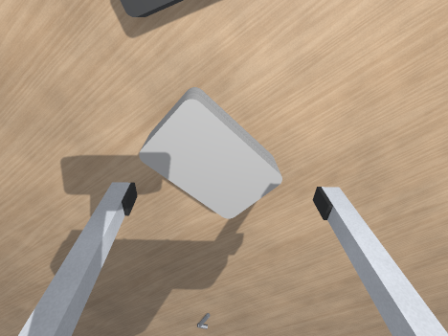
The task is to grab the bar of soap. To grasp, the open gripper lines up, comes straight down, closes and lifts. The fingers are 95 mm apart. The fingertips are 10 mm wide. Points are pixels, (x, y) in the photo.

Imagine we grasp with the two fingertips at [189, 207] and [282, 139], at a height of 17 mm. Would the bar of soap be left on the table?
No
